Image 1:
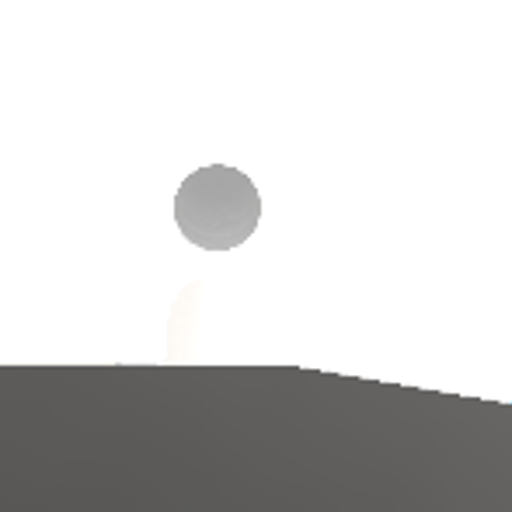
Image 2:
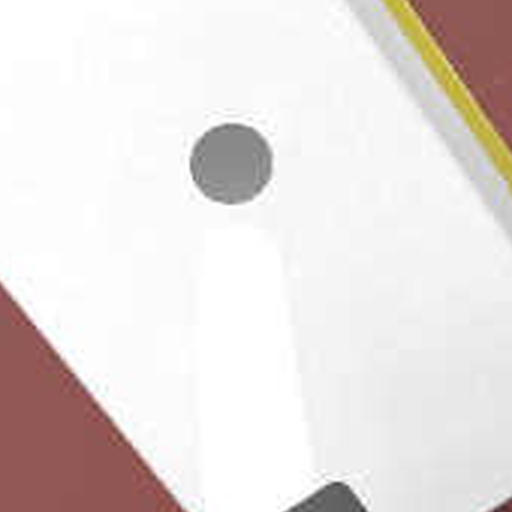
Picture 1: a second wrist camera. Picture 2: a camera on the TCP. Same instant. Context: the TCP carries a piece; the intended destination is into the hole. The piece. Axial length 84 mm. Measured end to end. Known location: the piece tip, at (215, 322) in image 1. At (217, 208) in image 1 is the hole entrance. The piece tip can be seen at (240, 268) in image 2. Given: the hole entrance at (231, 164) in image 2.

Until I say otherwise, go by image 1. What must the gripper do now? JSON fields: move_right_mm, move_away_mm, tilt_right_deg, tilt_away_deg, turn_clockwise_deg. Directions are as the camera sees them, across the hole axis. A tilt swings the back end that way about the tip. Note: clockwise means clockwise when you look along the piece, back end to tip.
{"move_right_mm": 0.0, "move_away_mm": 0.0, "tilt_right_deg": 0, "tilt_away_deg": 0, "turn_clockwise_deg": 0}
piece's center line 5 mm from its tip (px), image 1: (215, 345)
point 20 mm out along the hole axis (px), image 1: (216, 288)
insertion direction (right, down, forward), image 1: [0.03, -0.53, 0.85]
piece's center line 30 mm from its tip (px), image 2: (256, 429)
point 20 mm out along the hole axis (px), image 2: (238, 238)
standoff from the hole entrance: 27.3 mm
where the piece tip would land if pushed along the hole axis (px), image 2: (231, 163)
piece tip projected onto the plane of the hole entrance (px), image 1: (217, 208)
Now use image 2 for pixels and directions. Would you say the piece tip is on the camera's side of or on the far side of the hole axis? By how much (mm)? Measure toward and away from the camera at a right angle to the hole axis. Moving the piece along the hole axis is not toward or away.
0.0 mm
